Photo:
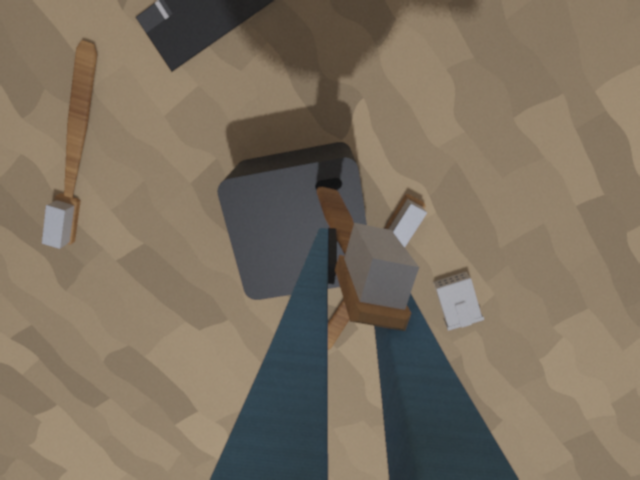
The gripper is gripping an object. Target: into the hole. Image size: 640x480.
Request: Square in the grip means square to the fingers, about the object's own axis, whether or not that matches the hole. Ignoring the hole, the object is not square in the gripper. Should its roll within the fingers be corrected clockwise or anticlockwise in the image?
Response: Anticlockwise
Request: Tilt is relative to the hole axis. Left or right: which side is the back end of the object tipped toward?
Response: Right
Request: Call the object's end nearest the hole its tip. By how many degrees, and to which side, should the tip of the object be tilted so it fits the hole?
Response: 5.1° to the right
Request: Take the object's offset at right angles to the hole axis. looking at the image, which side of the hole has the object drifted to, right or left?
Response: left
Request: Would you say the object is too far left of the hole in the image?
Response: Yes
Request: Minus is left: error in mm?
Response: -0.7 mm
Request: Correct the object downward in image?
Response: No
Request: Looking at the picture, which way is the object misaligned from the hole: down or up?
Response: Down
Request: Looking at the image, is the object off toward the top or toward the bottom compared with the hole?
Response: It's off toward the bottom of the image.
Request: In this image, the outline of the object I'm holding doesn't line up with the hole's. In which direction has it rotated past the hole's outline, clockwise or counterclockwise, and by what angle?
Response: Clockwise, 24.0°.
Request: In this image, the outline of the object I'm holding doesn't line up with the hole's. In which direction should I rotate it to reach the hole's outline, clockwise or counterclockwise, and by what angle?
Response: Counterclockwise, 24.0°.
